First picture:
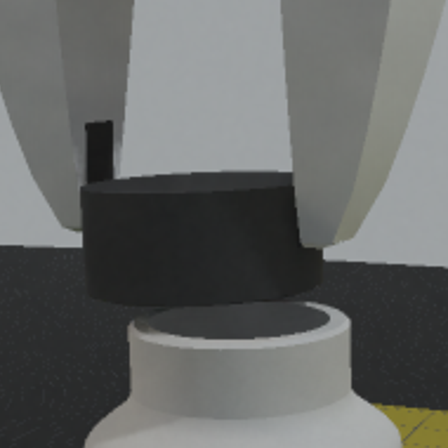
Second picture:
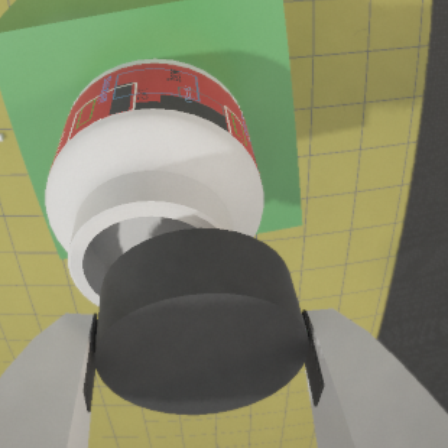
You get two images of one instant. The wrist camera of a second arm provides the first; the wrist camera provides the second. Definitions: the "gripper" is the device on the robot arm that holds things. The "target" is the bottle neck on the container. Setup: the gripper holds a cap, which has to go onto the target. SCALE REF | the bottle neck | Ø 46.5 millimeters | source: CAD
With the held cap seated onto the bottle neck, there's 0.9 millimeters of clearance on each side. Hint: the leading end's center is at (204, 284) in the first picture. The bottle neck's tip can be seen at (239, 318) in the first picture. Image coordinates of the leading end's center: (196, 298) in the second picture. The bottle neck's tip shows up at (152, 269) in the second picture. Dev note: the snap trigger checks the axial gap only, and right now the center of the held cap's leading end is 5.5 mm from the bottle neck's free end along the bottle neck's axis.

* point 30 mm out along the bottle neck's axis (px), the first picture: (236, 175)
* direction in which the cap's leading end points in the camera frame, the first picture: [0.02, 0.97, 0.26]
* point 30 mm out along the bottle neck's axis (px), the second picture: (150, 356)
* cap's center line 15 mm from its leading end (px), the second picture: (200, 340)
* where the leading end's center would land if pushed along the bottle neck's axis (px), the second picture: (195, 284)
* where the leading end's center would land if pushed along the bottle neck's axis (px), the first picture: (205, 309)
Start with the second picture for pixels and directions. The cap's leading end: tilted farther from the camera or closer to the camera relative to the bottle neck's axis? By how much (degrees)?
0°
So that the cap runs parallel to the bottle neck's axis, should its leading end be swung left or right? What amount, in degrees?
1° right
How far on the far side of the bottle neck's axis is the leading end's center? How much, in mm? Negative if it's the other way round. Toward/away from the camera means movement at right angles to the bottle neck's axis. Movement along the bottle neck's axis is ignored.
6.1
